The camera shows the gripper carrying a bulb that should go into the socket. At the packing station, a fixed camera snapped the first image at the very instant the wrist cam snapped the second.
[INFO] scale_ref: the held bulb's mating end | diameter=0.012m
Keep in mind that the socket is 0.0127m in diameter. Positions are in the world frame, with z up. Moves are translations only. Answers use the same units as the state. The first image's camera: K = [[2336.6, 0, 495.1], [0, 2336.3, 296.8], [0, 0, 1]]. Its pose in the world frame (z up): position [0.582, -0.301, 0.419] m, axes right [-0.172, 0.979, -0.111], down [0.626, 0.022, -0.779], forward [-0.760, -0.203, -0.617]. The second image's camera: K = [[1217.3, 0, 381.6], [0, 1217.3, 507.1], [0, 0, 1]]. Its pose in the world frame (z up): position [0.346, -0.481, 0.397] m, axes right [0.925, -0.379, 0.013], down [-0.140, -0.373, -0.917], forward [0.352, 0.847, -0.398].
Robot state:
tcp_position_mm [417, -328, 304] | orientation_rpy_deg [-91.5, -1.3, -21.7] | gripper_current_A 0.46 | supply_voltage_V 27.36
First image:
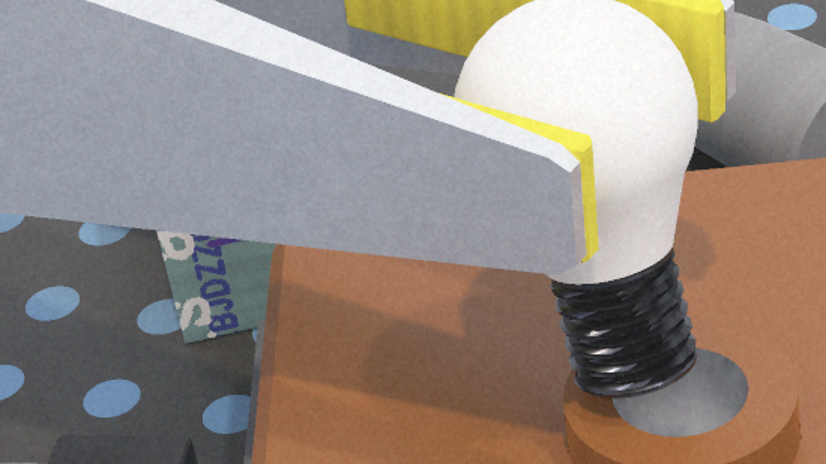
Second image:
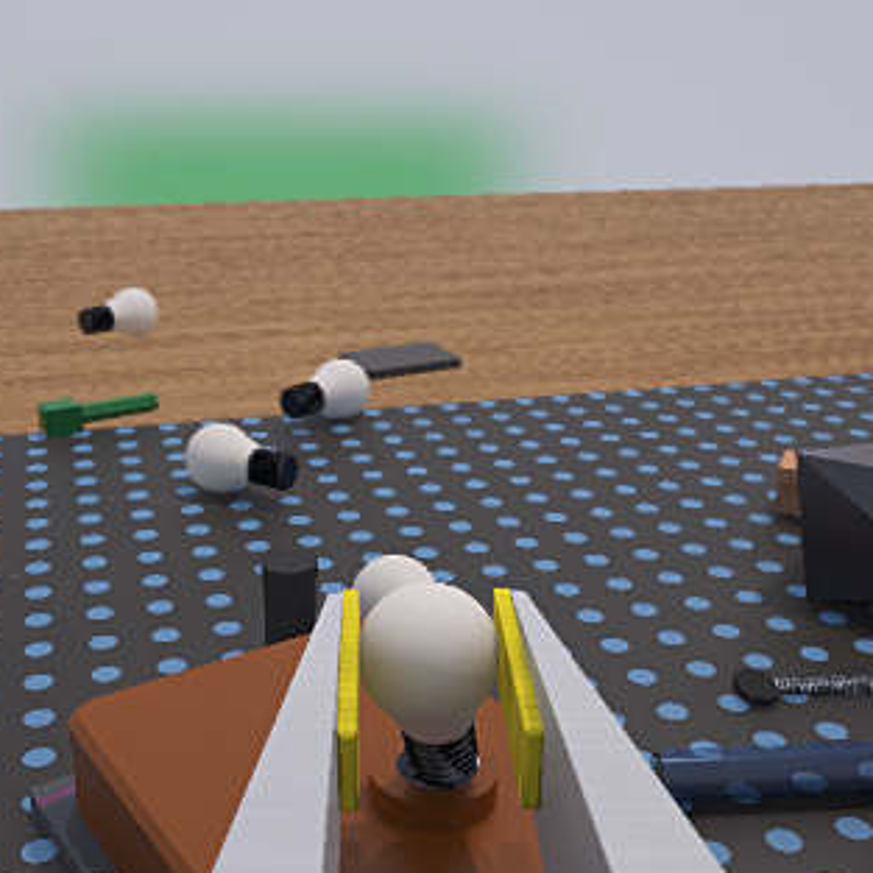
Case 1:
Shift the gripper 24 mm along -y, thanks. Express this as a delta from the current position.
[0, -24, 0]
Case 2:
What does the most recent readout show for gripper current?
0.46 A
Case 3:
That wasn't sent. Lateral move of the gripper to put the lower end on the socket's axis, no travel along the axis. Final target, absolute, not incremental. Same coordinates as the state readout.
[417, -324, 304]
